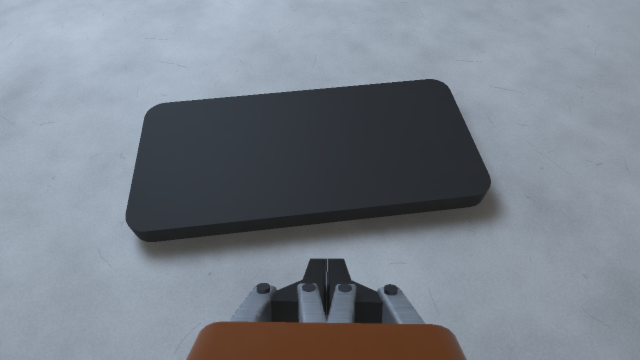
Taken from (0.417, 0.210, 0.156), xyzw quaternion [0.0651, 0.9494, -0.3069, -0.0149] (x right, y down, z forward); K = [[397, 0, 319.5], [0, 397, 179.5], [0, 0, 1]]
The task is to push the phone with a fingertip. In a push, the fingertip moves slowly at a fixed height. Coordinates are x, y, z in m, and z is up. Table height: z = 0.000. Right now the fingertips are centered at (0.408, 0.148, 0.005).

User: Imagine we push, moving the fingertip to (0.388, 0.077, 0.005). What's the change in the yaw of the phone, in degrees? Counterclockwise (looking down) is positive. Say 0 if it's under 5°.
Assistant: 24

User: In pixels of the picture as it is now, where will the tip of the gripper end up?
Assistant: (346, 136)

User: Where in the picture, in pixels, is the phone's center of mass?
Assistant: (306, 151)

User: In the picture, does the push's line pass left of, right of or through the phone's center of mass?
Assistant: Right of it
